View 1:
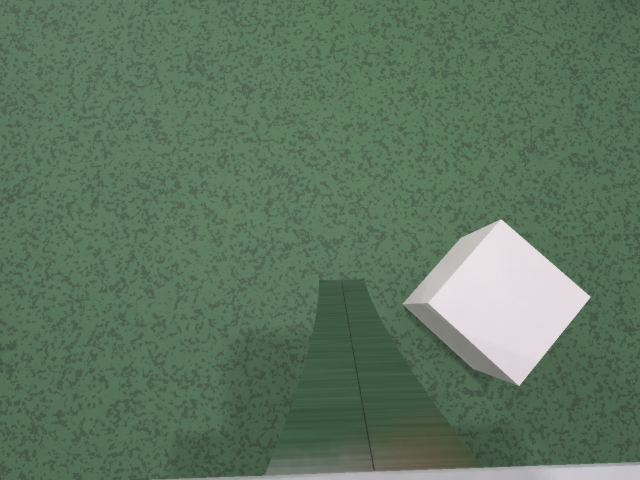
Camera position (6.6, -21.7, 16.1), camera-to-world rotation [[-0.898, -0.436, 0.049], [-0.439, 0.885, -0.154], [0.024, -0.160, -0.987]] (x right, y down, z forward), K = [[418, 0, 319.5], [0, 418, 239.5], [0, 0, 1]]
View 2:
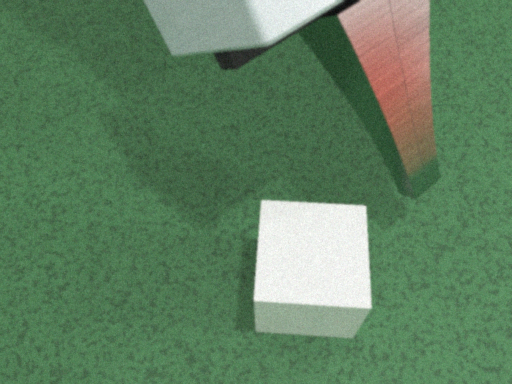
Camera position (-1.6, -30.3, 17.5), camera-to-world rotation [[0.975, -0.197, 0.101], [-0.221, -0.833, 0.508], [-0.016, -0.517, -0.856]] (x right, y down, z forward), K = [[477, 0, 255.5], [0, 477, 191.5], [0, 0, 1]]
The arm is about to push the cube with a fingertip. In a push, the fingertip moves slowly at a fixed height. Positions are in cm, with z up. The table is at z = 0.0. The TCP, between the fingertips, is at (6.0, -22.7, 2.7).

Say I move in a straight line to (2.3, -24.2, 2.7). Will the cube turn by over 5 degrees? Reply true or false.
true
